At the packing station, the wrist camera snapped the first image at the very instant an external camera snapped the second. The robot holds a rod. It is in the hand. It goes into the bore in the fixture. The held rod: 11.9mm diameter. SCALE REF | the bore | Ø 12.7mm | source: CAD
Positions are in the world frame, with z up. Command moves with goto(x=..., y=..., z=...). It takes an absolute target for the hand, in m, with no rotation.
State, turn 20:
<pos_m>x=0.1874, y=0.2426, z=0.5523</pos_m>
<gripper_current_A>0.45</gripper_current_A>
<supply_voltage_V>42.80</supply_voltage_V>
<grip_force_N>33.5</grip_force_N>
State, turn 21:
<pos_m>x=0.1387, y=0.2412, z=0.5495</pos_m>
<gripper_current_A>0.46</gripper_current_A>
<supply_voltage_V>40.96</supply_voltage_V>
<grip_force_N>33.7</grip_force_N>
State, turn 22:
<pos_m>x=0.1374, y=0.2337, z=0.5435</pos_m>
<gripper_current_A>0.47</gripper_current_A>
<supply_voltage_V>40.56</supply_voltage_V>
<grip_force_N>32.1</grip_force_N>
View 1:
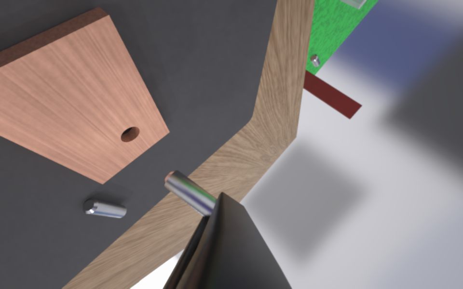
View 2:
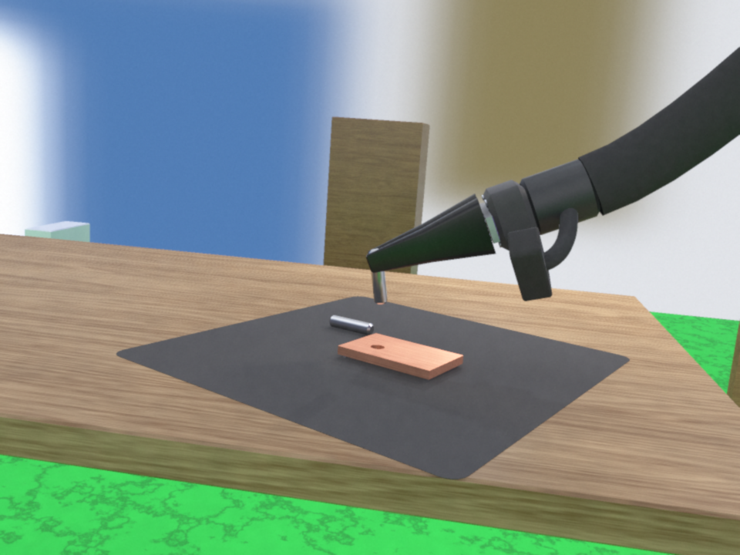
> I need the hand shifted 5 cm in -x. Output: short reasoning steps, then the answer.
Now at x=0.1374, y=0.2337, z=0.5435
Move by x=-0.0500, y=0.0000, z=0.0000
x: 0.1374 - 0.0500 = 0.0874
y: 0.2337 + 0.0000 = 0.2337
z: 0.5435 + 0.0000 = 0.5435
Answer: goto(x=0.0874, y=0.2337, z=0.5435)
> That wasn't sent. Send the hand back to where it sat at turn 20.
goto(x=0.1874, y=0.2426, z=0.5523)
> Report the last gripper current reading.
0.47 A
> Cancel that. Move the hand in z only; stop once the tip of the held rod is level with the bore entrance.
goto(x=0.1374, y=0.2337, z=0.5037)
